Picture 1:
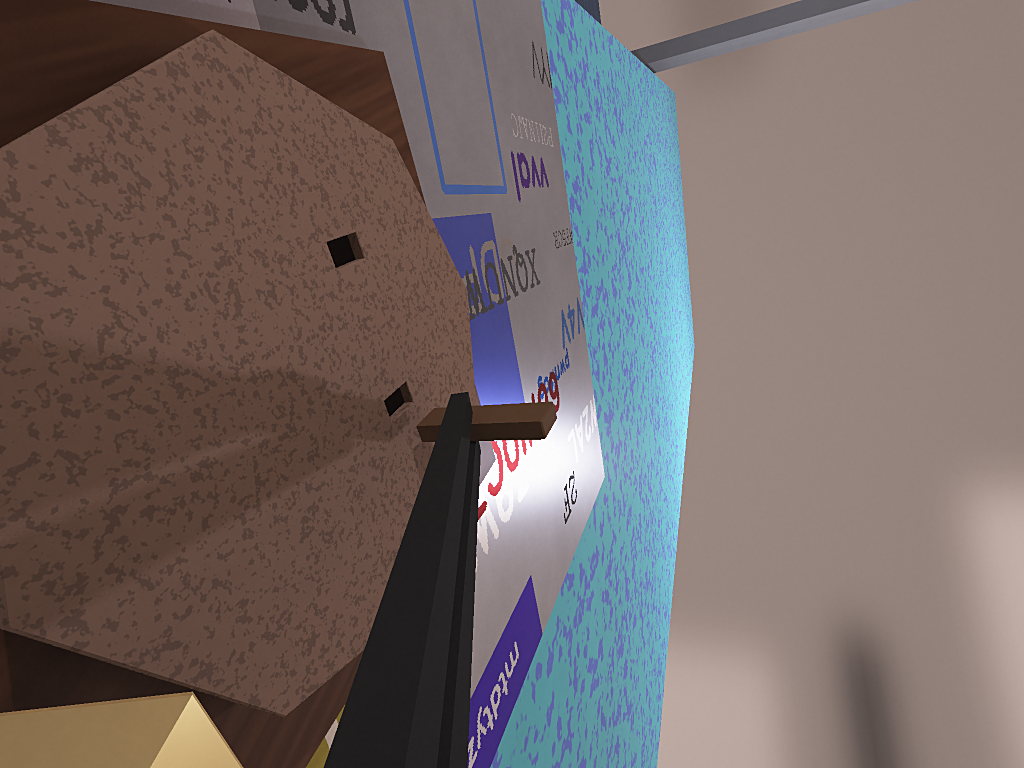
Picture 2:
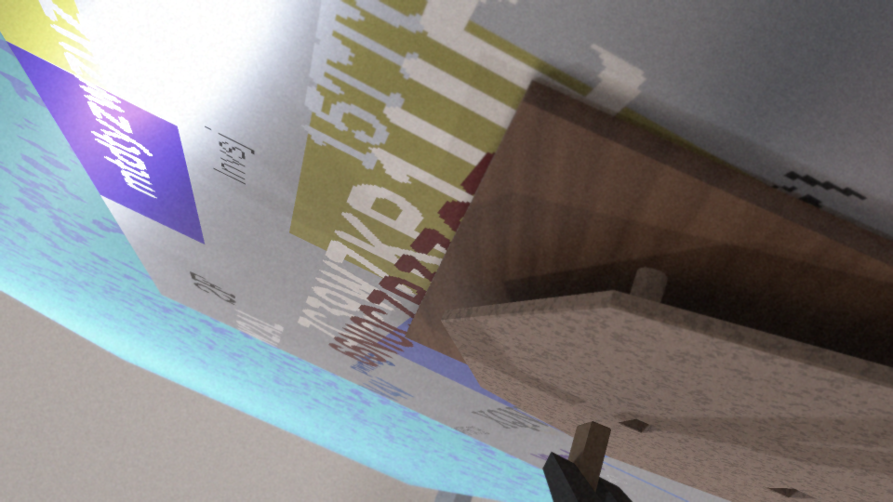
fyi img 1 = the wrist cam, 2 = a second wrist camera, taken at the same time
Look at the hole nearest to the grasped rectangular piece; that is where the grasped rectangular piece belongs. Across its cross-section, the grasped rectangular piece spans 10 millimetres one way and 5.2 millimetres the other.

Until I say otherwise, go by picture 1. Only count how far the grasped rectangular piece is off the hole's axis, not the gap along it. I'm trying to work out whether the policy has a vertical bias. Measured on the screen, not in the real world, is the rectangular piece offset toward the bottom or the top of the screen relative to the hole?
Bottom
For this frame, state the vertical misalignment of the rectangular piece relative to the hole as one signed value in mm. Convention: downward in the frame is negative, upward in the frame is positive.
-6.7 mm
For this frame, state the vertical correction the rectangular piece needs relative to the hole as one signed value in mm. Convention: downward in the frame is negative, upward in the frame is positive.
+6.7 mm
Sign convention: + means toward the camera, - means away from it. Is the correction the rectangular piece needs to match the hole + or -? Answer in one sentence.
The correction is +.
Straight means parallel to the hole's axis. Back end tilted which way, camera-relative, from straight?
Toward the camera.
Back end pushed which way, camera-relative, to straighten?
Away from the camera.
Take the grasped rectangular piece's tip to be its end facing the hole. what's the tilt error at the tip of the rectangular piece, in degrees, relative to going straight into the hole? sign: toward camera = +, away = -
-3°
